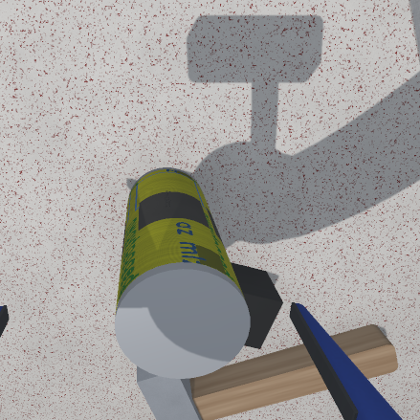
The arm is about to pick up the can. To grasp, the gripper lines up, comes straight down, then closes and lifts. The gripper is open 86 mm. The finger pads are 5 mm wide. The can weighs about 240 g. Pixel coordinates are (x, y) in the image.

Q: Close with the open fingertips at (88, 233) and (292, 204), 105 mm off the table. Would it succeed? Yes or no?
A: No
